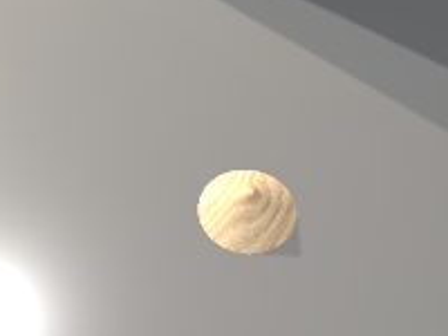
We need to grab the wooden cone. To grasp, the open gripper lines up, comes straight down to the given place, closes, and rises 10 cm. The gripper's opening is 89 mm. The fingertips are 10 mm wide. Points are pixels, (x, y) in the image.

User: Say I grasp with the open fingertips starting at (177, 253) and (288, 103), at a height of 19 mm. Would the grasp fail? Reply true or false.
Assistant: true
